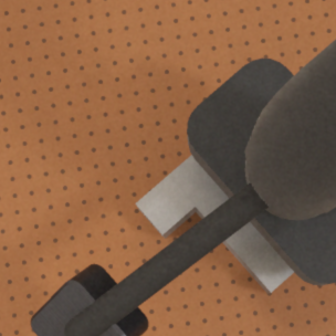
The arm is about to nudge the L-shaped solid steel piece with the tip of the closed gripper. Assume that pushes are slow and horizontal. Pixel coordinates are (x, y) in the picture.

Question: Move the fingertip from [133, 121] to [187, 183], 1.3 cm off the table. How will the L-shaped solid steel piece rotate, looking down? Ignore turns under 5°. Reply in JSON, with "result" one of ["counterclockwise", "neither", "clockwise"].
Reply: {"result": "neither"}
